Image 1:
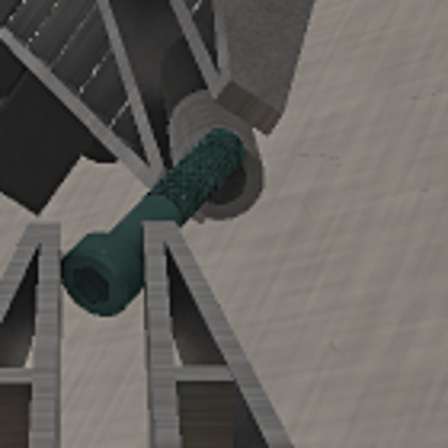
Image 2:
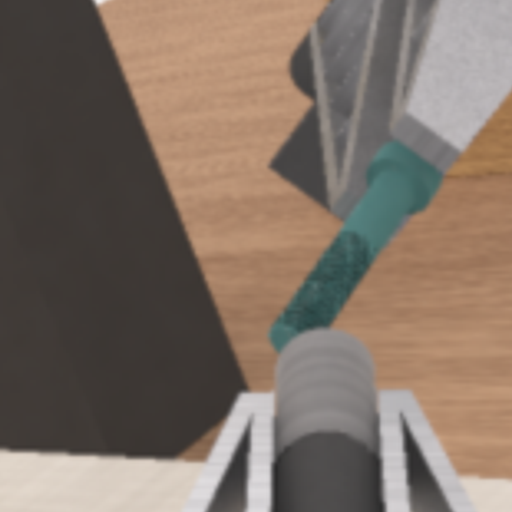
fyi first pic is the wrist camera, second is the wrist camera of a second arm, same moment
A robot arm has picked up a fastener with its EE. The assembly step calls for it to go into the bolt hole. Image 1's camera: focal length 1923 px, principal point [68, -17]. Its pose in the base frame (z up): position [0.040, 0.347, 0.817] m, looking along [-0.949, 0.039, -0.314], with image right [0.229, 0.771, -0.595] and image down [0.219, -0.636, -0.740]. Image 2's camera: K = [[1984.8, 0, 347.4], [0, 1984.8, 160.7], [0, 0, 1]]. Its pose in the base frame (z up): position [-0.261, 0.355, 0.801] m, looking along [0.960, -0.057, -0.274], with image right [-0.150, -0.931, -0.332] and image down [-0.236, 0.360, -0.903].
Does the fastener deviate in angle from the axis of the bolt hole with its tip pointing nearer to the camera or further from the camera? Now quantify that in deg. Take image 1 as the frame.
8° nearer
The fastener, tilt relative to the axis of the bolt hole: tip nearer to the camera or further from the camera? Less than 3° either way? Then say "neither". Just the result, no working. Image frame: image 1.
Nearer
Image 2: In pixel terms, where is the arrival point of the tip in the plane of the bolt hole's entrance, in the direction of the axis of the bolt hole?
[288, 352]
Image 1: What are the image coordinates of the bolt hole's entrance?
[220, 179]
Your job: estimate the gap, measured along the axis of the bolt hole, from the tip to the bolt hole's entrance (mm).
1.2
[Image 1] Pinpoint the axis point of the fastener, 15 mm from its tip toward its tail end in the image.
[140, 235]
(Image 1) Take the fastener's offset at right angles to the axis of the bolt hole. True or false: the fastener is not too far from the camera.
True
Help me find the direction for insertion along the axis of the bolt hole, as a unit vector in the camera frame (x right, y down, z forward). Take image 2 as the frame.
[0.02, 0.43, -0.90]
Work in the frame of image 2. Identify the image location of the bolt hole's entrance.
[325, 368]
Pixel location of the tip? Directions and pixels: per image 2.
[288, 344]
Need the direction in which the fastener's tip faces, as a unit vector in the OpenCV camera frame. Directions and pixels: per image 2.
[-0.46, 0.63, -0.63]
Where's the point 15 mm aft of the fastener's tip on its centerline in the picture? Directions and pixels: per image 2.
[372, 223]
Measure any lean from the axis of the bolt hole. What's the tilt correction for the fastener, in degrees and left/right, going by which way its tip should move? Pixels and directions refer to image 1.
33° left
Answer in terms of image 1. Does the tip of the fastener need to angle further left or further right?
Further left
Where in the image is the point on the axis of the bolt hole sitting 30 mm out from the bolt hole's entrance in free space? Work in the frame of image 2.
[322, 199]
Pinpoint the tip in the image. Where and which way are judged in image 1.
[225, 147]
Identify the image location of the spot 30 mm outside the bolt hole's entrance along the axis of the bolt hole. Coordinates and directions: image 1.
[246, 312]
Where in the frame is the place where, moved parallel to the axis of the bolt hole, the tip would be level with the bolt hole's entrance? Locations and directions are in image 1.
[224, 143]
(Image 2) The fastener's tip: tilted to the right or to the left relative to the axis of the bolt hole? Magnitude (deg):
28° left
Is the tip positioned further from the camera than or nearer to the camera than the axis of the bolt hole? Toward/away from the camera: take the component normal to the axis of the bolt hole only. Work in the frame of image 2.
Nearer
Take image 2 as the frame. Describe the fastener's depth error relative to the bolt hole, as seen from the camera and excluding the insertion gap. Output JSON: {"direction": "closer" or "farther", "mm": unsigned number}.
{"direction": "closer", "mm": 1.5}
